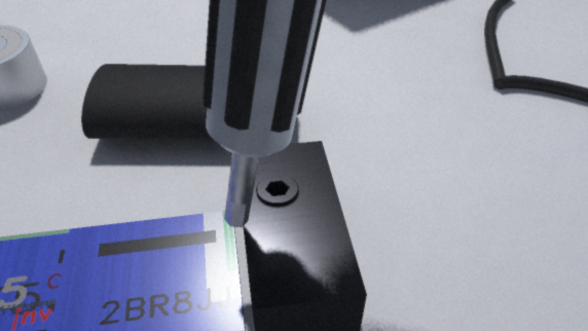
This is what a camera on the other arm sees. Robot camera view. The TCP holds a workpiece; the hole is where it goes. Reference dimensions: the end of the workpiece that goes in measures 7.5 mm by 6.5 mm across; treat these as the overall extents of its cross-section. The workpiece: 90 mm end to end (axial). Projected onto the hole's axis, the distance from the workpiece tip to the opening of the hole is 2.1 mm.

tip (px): (236, 220)
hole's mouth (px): (277, 188)
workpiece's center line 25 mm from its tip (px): (245, 154)
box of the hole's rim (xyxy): [266, 181, 288, 195]
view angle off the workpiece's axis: 47.8 degrees
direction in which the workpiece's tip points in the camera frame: [-0.21, 0.70, 0.68]
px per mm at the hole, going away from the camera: 2.0
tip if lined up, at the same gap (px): (277, 183)
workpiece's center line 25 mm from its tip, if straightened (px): (226, 158)
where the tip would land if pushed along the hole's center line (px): (236, 225)
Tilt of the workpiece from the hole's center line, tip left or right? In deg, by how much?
left, 12.1 degrees
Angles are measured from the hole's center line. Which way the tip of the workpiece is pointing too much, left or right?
It points too much to the left.
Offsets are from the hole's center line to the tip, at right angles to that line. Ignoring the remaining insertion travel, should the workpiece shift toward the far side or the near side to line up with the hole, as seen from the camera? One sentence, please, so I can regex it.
It should shift toward the far side.
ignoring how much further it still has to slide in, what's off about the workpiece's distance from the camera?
it's too close
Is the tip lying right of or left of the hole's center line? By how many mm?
left, 14.3 mm
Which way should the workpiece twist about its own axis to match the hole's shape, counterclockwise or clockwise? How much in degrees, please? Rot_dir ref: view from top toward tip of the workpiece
counterclockwise, 4.6 degrees
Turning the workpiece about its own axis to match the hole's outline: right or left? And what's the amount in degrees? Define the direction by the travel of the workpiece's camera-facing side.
right, 4.6 degrees
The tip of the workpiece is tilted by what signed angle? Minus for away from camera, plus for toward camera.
+4.2°
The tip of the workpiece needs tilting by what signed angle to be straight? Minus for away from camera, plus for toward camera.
-4.2°
